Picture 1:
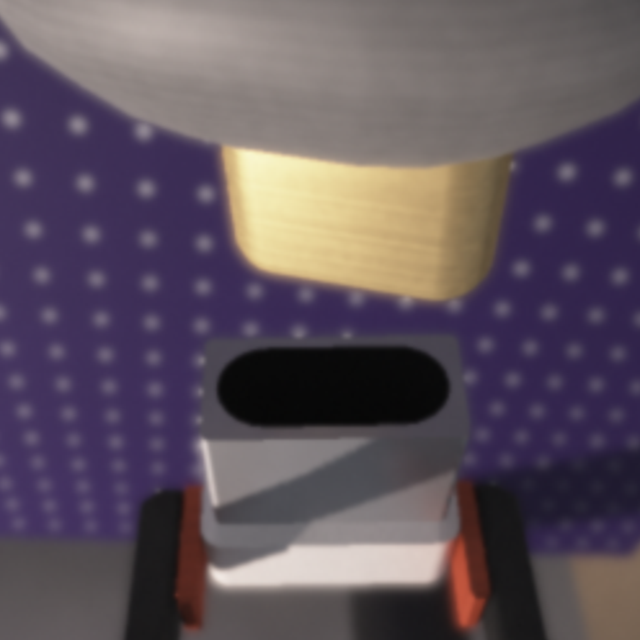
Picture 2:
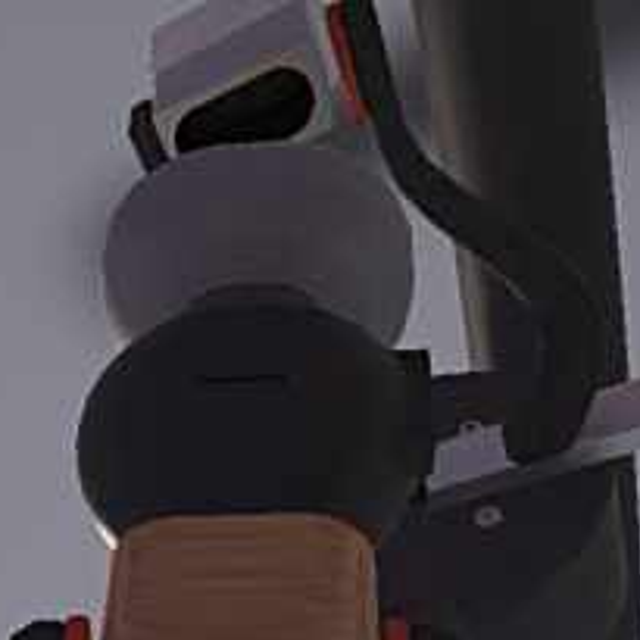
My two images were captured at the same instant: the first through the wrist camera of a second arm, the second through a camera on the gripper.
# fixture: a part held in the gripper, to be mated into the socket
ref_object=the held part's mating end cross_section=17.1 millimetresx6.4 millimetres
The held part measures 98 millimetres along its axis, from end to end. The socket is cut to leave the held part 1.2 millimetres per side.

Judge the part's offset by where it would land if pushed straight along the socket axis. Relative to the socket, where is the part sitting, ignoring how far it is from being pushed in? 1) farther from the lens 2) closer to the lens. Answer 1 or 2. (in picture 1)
2
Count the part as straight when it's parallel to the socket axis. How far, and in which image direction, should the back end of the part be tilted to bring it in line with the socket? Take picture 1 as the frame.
3° to the right
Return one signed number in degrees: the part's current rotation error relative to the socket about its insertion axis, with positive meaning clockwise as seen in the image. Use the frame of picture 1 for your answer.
19
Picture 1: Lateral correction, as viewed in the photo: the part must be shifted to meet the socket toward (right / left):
Left
